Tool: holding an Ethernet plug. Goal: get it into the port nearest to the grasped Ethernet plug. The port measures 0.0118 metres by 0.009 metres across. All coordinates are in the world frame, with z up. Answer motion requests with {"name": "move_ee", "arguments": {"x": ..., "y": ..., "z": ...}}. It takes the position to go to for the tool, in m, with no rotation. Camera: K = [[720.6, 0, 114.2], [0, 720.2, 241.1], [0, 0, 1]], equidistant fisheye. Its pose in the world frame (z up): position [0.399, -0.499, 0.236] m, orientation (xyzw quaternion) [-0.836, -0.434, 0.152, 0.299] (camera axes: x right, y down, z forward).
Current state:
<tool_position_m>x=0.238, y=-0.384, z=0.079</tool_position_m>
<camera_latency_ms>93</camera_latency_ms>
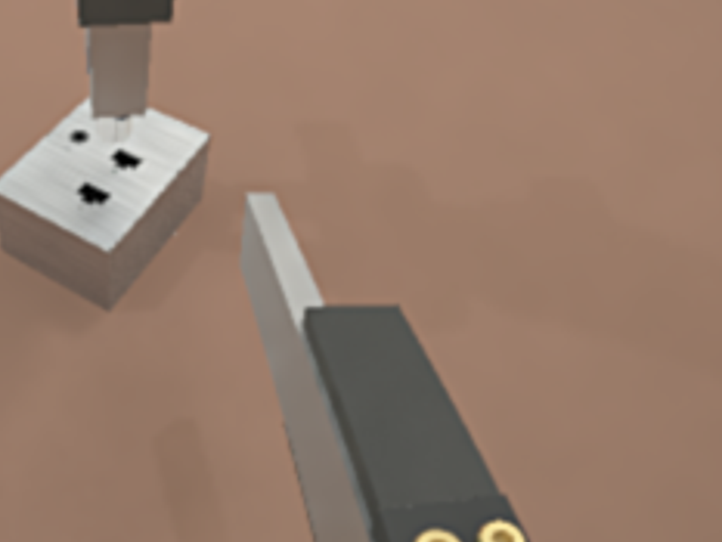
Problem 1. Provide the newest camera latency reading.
93 ms
